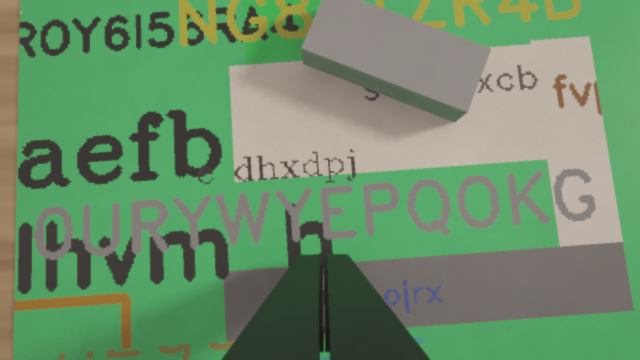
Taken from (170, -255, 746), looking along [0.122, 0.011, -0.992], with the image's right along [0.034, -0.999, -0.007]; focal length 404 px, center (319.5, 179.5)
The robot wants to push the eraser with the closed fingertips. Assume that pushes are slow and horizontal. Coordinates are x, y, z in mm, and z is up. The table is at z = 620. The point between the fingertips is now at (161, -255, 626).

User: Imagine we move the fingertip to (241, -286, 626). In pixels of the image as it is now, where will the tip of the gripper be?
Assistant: (428, 7)

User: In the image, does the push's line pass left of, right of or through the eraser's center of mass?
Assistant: Right of it

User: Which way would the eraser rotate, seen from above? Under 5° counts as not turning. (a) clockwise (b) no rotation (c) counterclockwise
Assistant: c

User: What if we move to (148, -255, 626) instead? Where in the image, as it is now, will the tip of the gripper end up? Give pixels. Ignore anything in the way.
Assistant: (321, 309)

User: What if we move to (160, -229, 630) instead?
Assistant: (228, 261)
